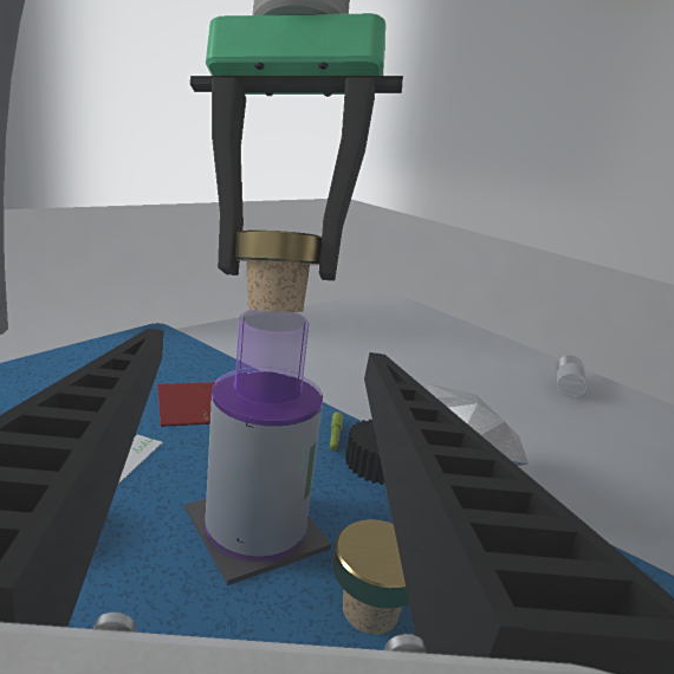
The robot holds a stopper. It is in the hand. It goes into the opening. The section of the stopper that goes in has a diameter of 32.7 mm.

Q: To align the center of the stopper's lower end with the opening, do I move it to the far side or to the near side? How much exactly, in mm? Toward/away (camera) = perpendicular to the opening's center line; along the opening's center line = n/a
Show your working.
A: Leading end at (275, 310), opening at (274, 319)
Gap along the axis ≈ 4.6 mm
Pushed straight in, it lands at (274, 318)
Its miss has a component of 1.4 px to the far side
Scale that way ≈ 0.68 px/mm
Offset = 1.4 / 0.68 = 2.1 mm
So: near side, 2.1 mm

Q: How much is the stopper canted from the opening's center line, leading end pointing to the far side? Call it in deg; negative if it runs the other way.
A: -18
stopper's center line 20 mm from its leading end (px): (277, 272)
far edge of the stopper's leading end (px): (275, 309)
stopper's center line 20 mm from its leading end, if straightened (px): (278, 274)
